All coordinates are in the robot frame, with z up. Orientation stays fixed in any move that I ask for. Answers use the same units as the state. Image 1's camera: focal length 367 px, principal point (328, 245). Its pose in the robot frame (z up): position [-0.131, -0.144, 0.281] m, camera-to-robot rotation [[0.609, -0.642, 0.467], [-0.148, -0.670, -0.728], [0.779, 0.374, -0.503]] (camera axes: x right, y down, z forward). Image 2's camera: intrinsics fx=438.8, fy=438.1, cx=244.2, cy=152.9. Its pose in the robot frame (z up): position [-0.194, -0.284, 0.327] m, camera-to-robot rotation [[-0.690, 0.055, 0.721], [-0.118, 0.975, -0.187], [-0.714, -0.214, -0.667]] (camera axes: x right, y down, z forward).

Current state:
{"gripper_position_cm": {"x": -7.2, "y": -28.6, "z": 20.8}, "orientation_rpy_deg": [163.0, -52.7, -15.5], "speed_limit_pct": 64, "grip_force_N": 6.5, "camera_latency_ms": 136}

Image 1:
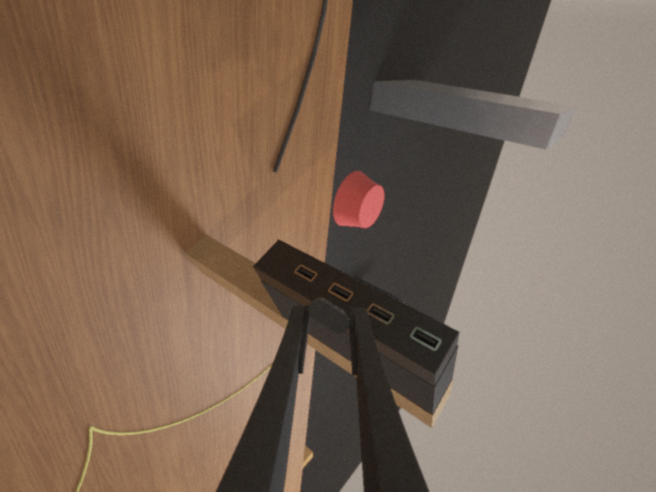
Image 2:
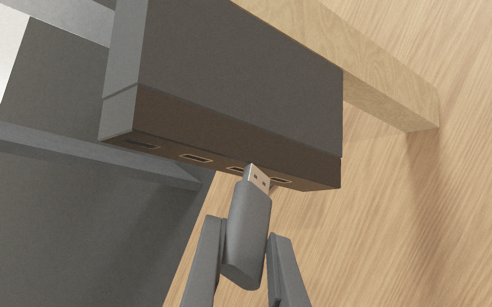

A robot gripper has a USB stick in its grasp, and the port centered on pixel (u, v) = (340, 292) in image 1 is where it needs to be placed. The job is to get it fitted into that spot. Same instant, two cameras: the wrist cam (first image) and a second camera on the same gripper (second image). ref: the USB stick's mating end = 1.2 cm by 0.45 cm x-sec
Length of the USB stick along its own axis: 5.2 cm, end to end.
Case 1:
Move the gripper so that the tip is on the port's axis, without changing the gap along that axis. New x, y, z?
{"x": -5.8, "y": -28.5, "z": 20.5}
